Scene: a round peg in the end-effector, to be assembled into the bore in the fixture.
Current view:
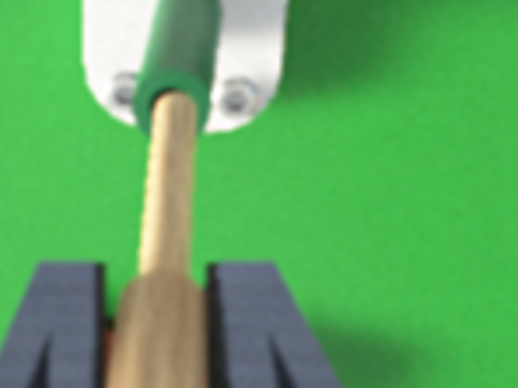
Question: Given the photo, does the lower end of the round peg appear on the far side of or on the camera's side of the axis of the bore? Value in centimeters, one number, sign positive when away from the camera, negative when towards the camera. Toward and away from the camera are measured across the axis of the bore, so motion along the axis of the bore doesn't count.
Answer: -0.20

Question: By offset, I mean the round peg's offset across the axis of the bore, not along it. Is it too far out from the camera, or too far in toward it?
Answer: Too far in toward the camera, 2.0 mm.

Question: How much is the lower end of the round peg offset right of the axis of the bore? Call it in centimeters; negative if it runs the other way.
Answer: 0.06

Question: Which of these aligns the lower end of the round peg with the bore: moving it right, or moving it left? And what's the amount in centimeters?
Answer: left, 0.06 cm

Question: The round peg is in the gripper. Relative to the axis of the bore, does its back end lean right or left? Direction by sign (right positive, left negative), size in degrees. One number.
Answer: 2
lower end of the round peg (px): (176, 111)
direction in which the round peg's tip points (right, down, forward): [0.08, -0.58, 0.81]
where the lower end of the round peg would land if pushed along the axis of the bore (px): (179, 92)
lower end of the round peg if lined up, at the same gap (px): (168, 127)
